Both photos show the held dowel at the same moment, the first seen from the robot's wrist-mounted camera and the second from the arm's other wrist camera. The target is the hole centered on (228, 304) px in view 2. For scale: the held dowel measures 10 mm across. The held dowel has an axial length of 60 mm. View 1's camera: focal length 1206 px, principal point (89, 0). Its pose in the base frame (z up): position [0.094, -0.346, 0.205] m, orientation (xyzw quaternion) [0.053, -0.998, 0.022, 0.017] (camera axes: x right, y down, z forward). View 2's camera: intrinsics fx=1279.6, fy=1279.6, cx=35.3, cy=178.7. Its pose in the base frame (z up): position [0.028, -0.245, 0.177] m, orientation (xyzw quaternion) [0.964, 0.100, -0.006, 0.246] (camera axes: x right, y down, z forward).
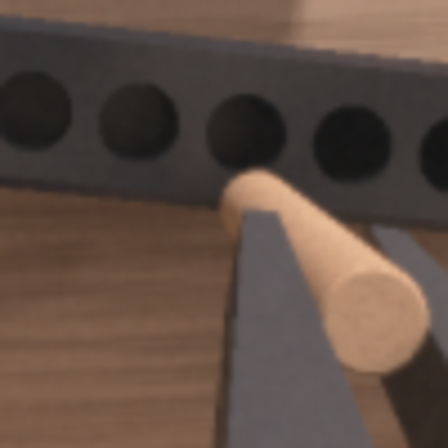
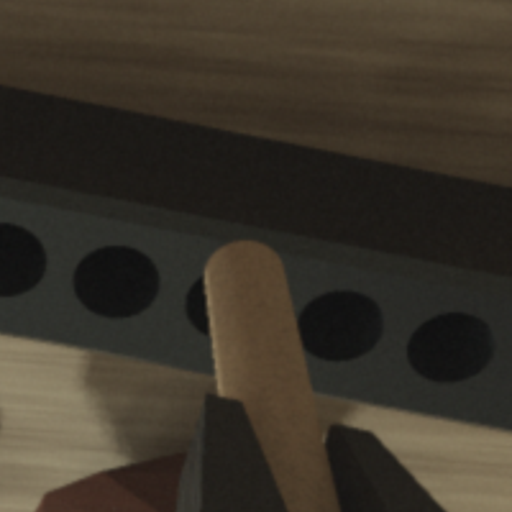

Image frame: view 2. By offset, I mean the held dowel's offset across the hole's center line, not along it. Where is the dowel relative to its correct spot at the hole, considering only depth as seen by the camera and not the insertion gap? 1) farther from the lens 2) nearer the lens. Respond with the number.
2

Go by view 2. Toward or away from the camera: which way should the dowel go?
Away from the camera

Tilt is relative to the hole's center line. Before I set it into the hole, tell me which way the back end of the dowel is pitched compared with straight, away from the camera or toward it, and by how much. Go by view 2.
Toward the camera by 2.0°

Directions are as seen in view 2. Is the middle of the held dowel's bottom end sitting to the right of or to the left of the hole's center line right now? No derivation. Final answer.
Right

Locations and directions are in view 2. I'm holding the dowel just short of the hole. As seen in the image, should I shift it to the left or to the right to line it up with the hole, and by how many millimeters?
To the left, 2.5 mm
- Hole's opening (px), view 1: (246, 134)
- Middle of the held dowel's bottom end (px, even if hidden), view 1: (255, 208)
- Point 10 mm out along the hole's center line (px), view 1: (258, 139)
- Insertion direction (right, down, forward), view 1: [-0.04, 0.04, 1.00]
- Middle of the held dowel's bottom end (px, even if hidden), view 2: (243, 273)
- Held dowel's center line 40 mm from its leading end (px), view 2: (279, 477)
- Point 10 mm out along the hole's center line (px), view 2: (234, 347)
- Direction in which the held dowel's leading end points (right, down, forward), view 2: [0.06, -0.44, 0.90]
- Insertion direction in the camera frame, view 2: [0.06, -0.47, 0.88]
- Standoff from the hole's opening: 7.2 mm
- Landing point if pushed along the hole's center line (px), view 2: (239, 244)
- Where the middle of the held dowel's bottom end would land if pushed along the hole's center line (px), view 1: (247, 201)

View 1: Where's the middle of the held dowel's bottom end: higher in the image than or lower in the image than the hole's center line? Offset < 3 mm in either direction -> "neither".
Lower
